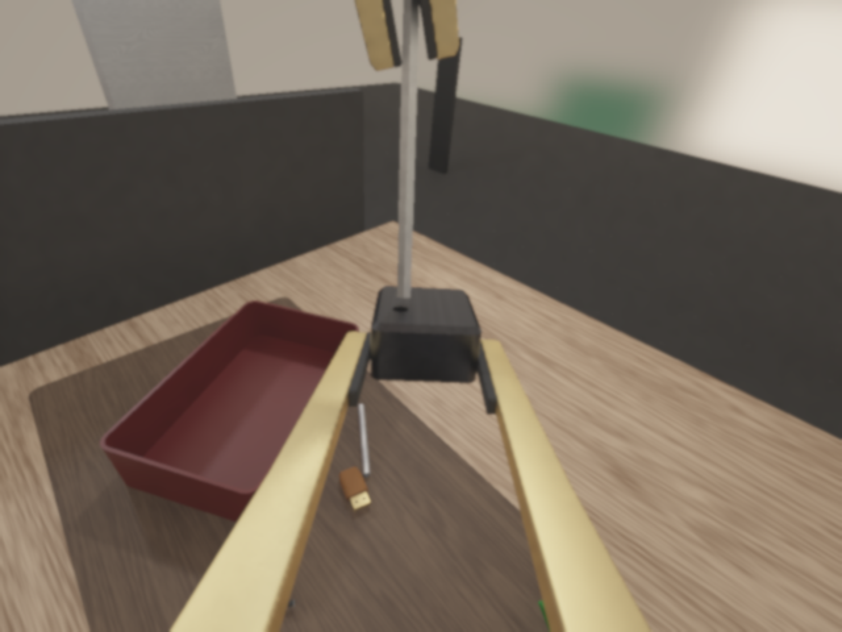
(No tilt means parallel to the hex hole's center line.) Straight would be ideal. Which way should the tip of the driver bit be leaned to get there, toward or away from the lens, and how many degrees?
Away from the lens, 7°
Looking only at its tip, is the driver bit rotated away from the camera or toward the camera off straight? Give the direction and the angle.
Toward the camera, 7°
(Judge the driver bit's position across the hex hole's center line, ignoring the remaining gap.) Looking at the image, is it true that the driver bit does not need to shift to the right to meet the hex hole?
Yes
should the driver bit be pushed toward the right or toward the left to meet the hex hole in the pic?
toward the left
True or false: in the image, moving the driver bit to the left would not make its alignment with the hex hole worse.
True
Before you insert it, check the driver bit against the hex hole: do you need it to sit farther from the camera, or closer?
Closer
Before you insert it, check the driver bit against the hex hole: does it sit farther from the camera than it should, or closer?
Farther
